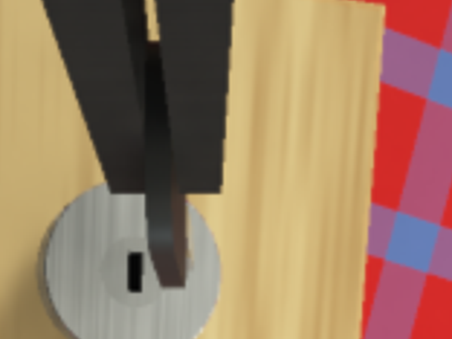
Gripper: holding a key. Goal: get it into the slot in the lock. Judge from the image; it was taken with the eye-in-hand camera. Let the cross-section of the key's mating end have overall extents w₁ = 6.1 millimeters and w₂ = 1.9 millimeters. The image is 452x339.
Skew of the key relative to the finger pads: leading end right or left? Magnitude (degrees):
0 deg
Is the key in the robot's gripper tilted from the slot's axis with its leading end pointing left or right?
Right
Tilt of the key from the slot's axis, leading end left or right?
Right
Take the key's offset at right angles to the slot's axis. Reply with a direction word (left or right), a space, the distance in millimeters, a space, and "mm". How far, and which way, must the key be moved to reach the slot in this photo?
left 3 mm
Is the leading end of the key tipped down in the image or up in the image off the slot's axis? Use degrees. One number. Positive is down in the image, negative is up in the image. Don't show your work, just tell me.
13
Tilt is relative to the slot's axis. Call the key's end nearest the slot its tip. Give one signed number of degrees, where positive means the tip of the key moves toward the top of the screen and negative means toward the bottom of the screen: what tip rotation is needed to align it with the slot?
13
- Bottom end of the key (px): (187, 256)
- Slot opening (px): (135, 272)
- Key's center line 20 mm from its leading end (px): (177, 212)
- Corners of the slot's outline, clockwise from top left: (128, 251), (143, 252), (141, 292), (126, 291)
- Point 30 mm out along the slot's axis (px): (170, 262)
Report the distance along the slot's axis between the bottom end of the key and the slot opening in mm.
Hard to tell when looking along the axis: probably 16 to 36 mm. A look from the side would settle it.
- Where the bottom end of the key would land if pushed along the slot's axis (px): (154, 265)
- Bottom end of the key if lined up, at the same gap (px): (165, 264)
